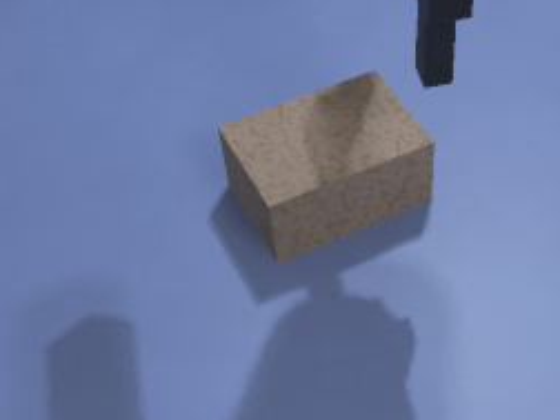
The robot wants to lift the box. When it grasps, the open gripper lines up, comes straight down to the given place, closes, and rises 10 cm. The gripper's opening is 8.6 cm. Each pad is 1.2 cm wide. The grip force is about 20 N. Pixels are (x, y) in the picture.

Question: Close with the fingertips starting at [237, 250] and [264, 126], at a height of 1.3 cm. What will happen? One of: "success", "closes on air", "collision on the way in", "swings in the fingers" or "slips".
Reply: slips
